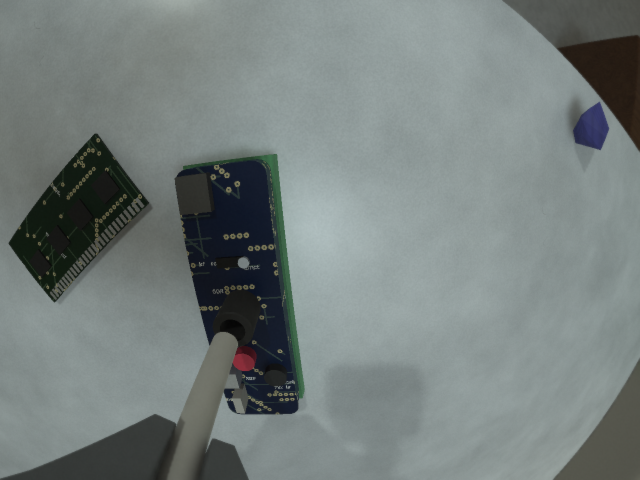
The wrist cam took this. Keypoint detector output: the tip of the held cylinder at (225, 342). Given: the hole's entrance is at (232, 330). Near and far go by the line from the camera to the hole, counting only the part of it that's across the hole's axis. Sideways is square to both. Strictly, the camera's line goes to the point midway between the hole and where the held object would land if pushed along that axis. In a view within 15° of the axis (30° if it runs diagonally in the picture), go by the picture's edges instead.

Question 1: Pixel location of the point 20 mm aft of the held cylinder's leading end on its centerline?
(205, 397)
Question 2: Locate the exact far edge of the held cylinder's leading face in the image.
(221, 351)
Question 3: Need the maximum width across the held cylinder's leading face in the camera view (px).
26 px
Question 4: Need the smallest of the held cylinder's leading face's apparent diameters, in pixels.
19 px
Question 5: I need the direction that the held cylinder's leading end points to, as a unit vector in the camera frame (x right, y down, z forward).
[-0.03, -0.30, 0.95]
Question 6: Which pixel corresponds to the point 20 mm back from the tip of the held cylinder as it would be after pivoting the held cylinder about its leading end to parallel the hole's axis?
(204, 395)
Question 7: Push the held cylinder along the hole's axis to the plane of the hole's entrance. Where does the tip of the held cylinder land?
(230, 329)
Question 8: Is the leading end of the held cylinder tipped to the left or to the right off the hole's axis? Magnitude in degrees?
left, 1 degree
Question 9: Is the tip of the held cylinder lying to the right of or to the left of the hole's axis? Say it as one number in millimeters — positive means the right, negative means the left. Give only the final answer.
-0.5
